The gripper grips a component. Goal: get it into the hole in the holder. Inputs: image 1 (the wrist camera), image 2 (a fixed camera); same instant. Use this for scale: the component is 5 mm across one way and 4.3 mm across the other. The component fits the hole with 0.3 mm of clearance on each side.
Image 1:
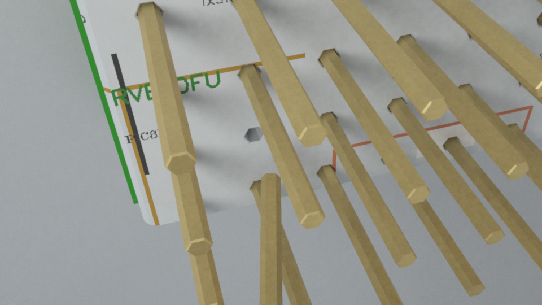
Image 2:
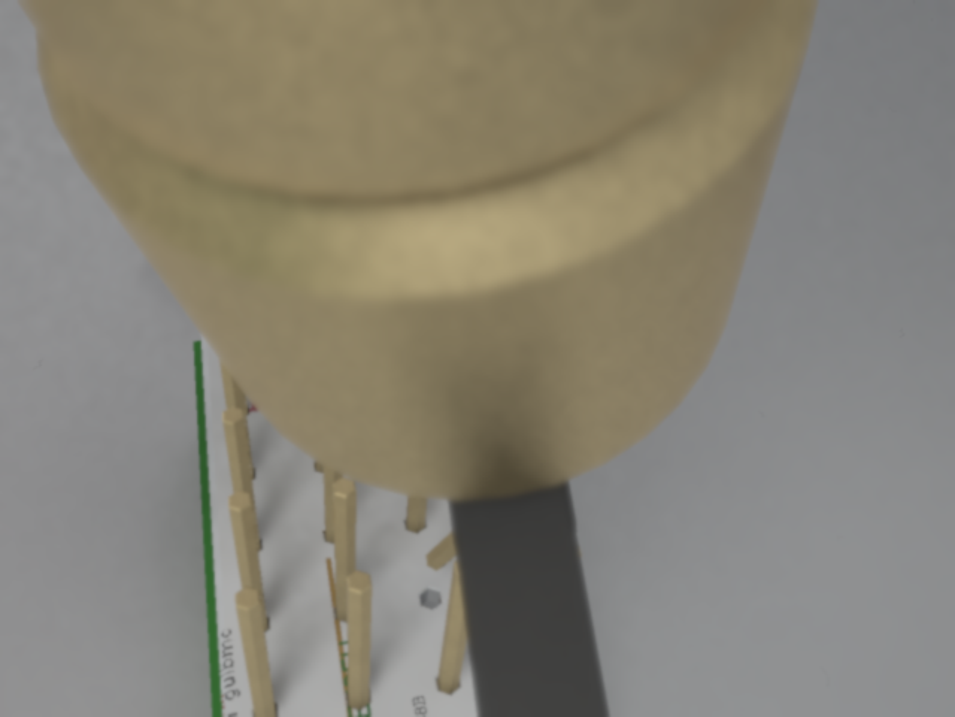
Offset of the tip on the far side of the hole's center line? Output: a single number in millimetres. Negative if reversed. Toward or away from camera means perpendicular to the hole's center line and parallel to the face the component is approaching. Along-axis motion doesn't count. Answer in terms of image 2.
0.0
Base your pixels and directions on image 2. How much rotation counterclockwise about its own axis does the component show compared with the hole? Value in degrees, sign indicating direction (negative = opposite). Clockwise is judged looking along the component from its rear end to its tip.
-1
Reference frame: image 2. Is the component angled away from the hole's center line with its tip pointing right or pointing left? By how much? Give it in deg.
left, 17°
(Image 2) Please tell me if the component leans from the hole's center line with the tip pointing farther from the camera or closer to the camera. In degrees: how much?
farther, 11°
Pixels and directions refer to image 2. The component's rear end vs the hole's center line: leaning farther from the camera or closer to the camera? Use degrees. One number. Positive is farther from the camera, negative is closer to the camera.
-11
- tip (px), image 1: (271, 177)
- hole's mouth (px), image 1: (254, 135)
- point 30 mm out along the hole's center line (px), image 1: (285, 214)
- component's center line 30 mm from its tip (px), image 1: (271, 293)
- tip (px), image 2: (435, 560)
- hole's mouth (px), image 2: (430, 598)
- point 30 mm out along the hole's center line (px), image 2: (438, 528)
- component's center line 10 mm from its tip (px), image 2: (450, 547)
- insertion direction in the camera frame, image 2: [-0.09, 0.67, 0.74]
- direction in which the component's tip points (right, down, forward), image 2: [-0.36, 0.45, 0.81]
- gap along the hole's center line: 17.0 mm
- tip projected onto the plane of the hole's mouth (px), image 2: (430, 598)
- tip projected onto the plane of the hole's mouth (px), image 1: (254, 135)
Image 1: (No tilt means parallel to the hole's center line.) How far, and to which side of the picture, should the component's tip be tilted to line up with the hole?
18° to the left
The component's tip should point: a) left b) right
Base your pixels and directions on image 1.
a
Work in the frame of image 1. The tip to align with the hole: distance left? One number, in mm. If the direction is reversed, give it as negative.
0.0
